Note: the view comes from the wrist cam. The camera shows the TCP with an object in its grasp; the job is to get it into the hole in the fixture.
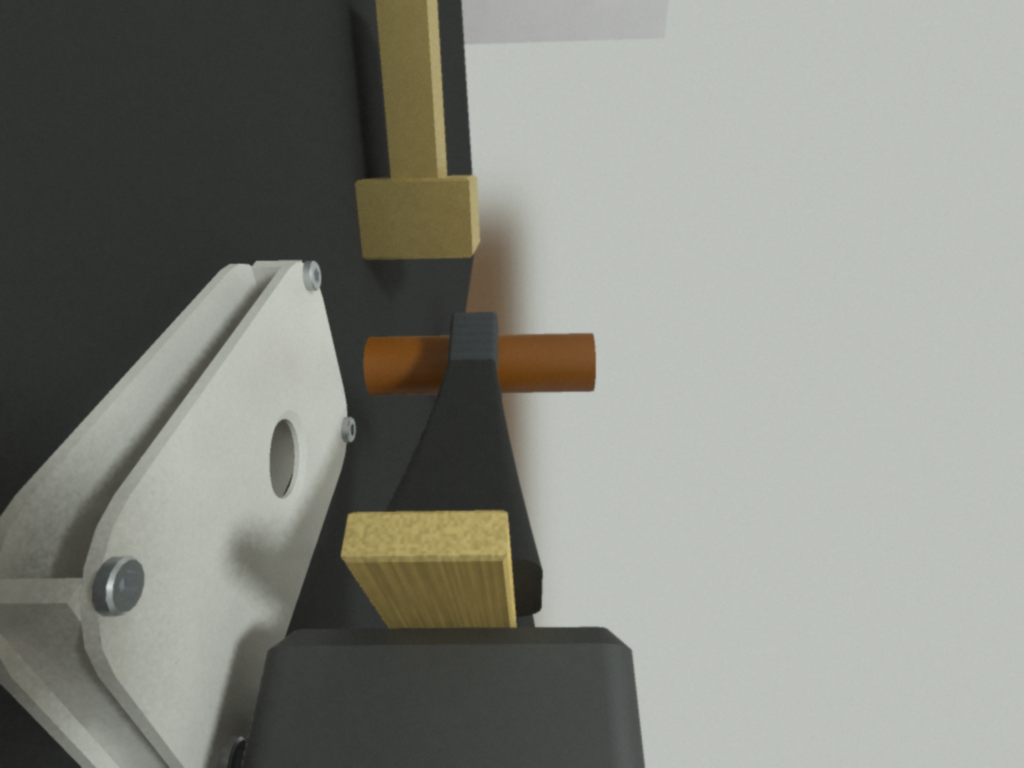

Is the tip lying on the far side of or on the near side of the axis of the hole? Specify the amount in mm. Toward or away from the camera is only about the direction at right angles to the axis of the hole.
33.6 mm to the far side
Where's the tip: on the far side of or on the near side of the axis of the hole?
far side
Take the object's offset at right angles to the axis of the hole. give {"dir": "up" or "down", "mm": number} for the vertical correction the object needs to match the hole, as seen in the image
{"dir": "down", "mm": 19.2}
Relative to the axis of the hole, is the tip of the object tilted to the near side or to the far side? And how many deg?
0°
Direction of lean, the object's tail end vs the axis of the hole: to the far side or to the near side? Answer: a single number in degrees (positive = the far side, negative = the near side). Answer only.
0
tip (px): (371, 366)
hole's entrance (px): (289, 458)
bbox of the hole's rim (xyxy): [273, 418, 303, 498]
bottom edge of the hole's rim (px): (289, 498)
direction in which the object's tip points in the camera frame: [-1.00, 0.02, 0.02]
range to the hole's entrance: 12.4 cm
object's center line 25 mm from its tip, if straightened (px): (473, 364)
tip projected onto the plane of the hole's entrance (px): (342, 366)
